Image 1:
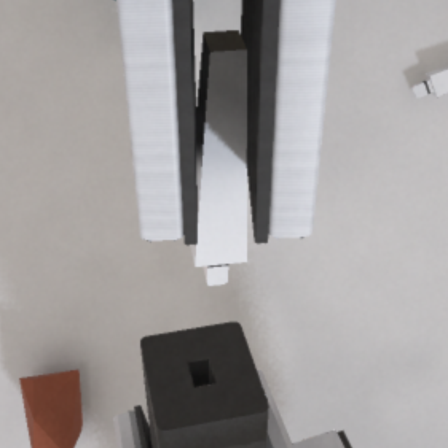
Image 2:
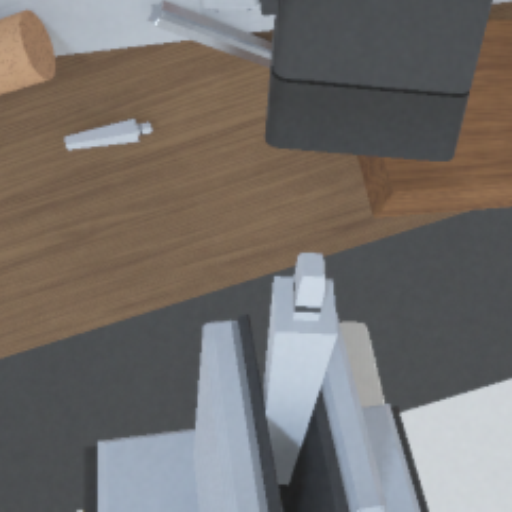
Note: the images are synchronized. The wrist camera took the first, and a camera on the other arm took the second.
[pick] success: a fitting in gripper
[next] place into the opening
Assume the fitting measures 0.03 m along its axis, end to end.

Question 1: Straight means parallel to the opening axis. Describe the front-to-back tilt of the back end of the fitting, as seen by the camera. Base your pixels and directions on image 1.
Leaning toward the camera
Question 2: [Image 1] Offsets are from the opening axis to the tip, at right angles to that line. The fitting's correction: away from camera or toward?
Away from the camera.
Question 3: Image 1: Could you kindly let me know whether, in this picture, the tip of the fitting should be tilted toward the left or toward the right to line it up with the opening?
The tip should be tilted toward the right.
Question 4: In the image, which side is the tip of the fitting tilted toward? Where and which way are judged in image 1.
Left
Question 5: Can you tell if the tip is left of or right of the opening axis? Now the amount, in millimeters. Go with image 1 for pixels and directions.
1.9 mm right
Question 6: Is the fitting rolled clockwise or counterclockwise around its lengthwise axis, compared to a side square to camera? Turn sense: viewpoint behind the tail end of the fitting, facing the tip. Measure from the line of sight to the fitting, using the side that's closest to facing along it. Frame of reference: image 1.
Counterclockwise
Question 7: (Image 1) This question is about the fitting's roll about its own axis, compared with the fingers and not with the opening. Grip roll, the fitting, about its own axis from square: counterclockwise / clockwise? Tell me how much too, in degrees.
9° counterclockwise
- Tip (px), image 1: (214, 276)
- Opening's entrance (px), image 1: (201, 372)
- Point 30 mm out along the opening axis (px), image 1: (195, 195)
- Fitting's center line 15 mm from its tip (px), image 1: (218, 173)
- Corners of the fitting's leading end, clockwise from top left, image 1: (204, 268), (219, 266), (224, 284), (208, 286)
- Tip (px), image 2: (312, 264)
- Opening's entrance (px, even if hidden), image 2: (357, 90)
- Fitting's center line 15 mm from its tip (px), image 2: (291, 374)
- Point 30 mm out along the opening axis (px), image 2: (316, 331)
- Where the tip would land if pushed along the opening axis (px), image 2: (338, 100)
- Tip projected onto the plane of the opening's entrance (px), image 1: (215, 379)
